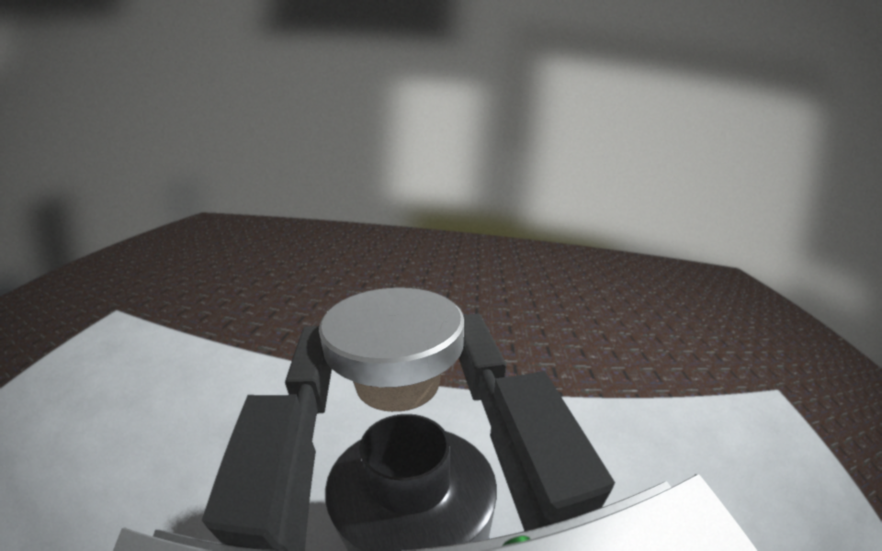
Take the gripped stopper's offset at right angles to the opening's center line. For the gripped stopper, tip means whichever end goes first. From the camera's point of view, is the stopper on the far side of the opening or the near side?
The far side
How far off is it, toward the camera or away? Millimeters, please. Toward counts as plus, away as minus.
-2.5 mm
